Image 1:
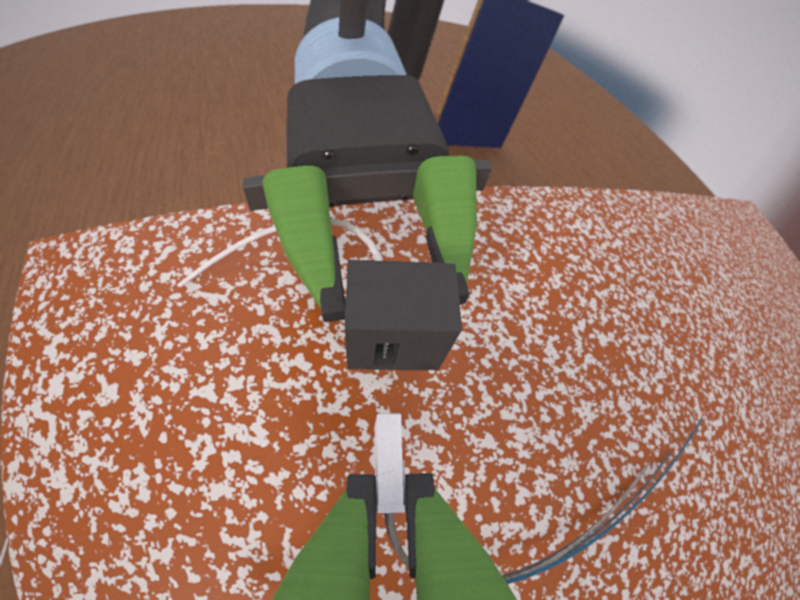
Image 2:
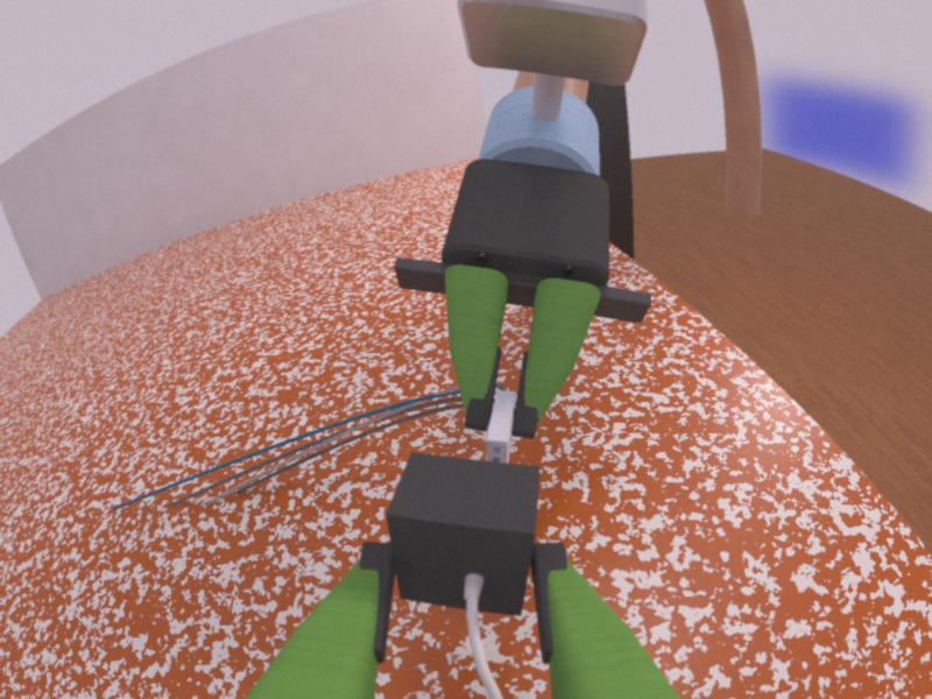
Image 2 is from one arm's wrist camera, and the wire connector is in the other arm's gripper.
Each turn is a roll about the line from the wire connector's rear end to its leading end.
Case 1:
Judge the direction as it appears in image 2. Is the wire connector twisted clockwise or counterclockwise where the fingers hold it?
counterclockwise
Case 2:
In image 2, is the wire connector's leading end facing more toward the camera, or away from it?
toward
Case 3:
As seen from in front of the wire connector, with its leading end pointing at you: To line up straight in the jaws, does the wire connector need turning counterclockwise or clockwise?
clockwise
